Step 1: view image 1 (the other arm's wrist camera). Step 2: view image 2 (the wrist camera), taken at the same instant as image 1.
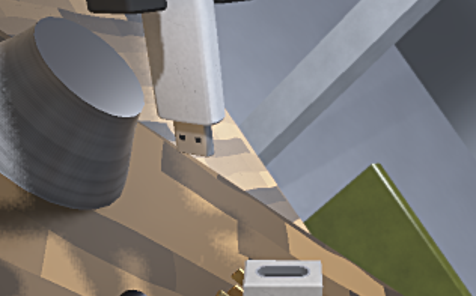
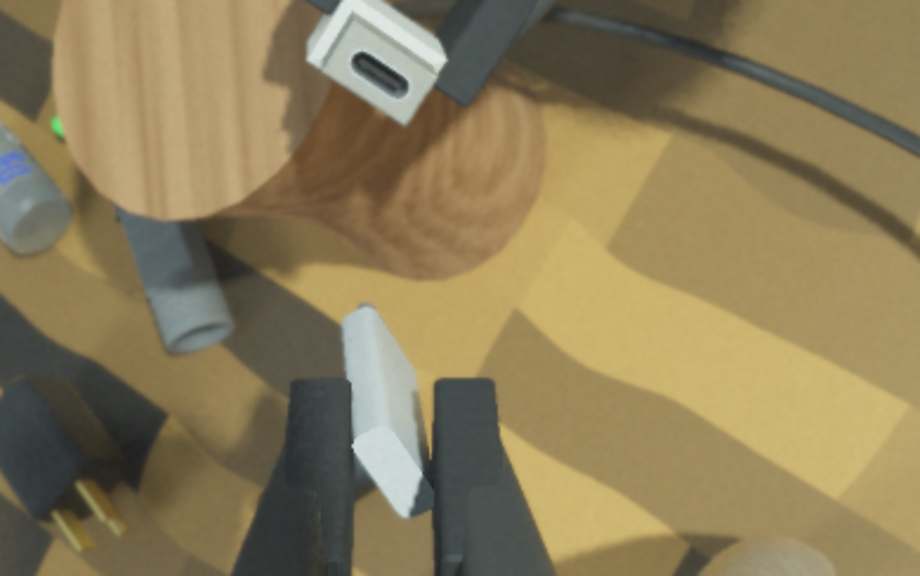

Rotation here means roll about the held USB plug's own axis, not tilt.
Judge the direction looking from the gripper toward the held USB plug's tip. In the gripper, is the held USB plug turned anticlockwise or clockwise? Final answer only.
Anticlockwise

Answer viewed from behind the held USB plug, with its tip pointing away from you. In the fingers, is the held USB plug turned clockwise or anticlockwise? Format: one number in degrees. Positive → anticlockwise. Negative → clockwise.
29

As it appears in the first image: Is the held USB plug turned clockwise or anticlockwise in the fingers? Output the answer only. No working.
Anticlockwise

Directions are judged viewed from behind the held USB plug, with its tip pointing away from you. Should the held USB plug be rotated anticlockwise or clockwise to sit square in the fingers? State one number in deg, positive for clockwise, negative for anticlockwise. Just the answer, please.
29
